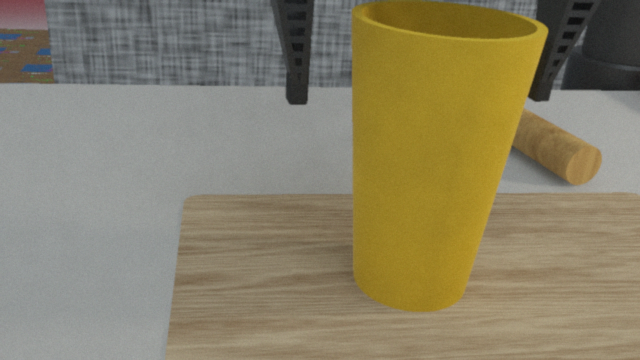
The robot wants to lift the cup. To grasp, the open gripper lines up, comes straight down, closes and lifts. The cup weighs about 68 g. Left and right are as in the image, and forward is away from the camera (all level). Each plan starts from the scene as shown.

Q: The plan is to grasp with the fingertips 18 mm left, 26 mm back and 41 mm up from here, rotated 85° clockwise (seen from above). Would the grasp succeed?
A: No

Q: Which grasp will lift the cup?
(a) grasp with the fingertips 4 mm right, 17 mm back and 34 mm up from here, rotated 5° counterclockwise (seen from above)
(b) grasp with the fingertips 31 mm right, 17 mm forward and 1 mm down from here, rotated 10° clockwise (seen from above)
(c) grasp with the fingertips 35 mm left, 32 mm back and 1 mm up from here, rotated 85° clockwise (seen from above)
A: (a)

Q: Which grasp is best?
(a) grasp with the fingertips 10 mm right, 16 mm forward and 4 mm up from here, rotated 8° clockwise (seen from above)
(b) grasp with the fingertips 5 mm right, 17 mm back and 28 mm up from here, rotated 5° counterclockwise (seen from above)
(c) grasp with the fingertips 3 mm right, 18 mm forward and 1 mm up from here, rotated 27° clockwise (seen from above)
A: (b)
